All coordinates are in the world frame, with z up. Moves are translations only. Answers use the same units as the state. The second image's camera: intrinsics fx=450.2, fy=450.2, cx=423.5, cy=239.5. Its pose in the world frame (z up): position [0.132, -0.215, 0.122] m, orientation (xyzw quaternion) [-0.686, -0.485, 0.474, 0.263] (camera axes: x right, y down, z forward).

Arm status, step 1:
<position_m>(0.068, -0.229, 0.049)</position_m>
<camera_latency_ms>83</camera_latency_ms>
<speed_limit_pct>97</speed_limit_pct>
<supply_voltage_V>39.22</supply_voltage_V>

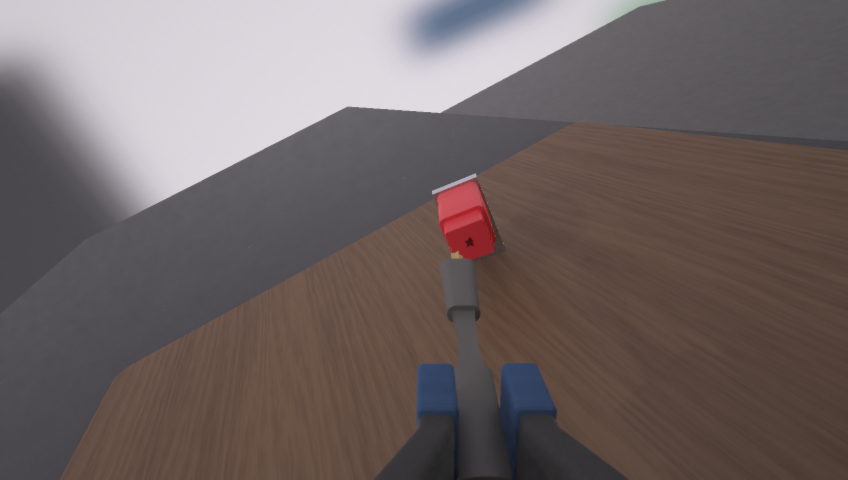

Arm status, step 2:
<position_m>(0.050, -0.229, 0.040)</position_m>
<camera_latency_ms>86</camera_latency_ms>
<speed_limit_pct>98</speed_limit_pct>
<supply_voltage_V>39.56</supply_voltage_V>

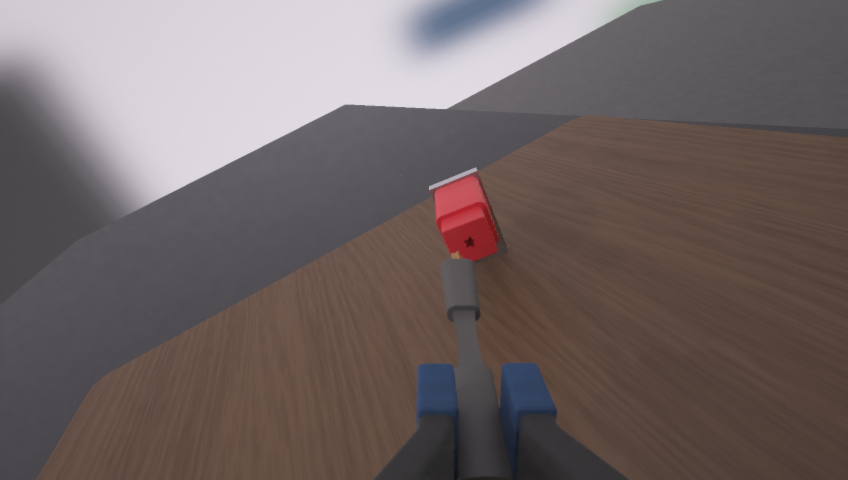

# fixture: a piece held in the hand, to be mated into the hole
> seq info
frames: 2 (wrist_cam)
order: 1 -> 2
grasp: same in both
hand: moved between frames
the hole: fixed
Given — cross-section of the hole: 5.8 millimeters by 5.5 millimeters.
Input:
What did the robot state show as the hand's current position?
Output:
(0.050, -0.229, 0.040)

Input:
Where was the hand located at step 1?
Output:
(0.068, -0.229, 0.049)

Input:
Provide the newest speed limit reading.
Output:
98%
